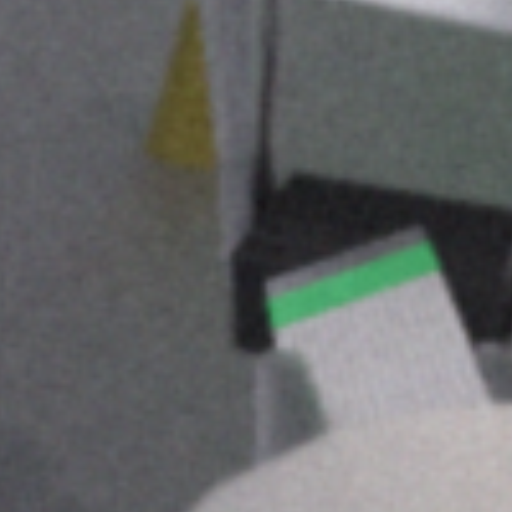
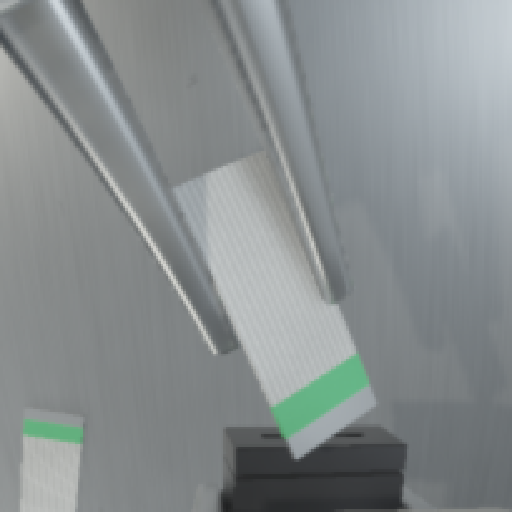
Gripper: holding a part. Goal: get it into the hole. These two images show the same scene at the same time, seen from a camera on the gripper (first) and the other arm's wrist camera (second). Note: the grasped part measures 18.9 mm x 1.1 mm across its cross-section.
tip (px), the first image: [344, 257]
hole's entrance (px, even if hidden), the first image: [355, 328]
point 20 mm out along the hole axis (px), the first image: [301, 424]
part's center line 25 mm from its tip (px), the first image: [380, 382]
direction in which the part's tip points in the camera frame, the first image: [0.01, -0.49, 0.87]
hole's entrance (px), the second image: [314, 435]
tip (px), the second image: [336, 430]
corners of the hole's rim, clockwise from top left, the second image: [262, 434], [361, 433], [364, 435], [263, 437]
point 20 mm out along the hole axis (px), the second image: [318, 328]
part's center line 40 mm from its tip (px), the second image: [241, 210]
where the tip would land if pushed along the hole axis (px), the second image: [334, 453]
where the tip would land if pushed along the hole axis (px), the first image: [355, 240]

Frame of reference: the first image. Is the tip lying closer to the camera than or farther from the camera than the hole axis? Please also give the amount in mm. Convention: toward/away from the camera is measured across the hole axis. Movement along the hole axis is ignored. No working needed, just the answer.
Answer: closer, 10.9 mm

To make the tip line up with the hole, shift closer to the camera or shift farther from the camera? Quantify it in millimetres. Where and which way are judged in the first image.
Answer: farther, 10.9 mm

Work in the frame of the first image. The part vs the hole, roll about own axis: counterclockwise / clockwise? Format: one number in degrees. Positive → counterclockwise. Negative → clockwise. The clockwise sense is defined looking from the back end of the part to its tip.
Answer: 20

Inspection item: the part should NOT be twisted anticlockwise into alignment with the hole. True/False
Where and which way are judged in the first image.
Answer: True

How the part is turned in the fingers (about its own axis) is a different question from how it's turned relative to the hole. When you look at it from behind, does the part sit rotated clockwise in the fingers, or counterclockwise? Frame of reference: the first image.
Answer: counterclockwise

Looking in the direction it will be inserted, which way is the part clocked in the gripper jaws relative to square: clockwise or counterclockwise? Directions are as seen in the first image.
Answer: Counterclockwise

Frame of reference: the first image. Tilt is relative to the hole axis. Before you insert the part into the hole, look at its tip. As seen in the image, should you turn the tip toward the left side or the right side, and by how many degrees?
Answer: The right side, 23 degrees

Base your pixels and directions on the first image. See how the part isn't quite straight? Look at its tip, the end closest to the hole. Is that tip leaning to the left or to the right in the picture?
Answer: Left

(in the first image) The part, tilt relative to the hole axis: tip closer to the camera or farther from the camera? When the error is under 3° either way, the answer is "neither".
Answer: farther

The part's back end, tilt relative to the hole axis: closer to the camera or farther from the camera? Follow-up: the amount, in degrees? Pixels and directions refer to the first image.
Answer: closer, 12°
